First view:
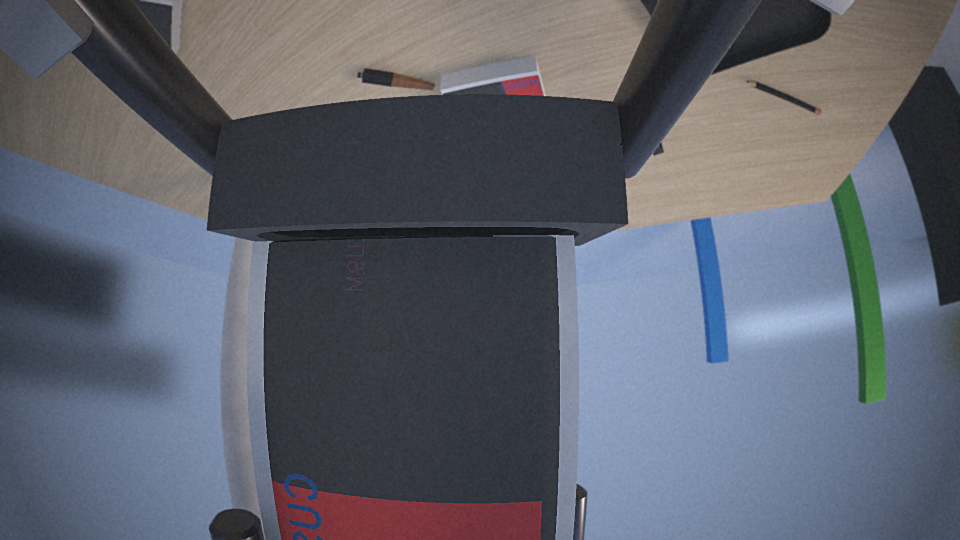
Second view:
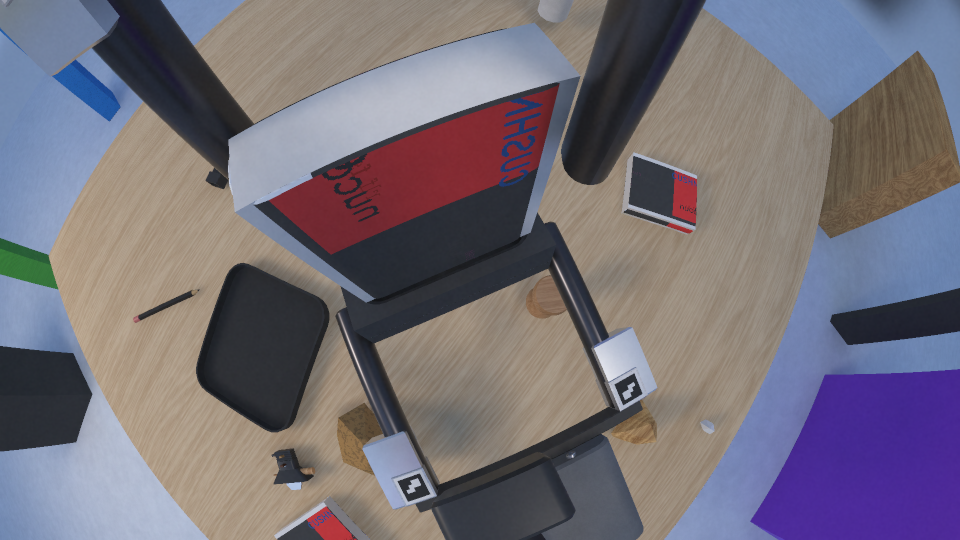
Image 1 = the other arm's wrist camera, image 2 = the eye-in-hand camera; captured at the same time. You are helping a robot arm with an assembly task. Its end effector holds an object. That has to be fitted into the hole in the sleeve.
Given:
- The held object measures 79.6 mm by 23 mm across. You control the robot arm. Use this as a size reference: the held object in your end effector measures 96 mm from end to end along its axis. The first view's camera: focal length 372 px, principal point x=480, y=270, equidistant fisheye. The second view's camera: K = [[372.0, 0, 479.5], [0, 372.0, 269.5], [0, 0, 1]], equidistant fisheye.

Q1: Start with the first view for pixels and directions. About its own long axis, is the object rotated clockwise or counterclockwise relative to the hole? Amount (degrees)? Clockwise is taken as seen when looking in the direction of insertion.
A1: 0°
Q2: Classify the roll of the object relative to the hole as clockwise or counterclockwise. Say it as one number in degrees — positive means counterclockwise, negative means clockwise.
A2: 0
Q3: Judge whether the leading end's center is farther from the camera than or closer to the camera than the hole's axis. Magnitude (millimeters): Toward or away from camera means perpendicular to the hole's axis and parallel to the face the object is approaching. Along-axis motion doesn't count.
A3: 0 mm
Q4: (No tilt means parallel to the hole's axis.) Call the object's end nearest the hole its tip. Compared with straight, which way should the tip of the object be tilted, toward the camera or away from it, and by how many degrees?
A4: Toward the camera, 7°
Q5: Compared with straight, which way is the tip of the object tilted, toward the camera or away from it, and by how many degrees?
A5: Away from the camera, 7°
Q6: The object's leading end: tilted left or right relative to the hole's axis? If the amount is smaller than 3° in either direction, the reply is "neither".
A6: neither
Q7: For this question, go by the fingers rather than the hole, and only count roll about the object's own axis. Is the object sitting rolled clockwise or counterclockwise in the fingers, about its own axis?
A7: Counterclockwise
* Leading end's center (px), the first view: x=410, y=247
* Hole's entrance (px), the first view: x=410, y=236
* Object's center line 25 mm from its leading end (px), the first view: x=408, y=348
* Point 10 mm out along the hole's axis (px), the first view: x=409, y=276
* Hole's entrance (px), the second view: x=439, y=248
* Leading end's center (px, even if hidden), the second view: x=438, y=246
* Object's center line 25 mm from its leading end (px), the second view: x=431, y=224
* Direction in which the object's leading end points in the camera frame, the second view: [0.00, 0.27, 0.96]
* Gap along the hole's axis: 3 mm
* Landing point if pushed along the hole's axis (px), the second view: x=439, y=249
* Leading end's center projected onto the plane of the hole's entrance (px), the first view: x=410, y=236
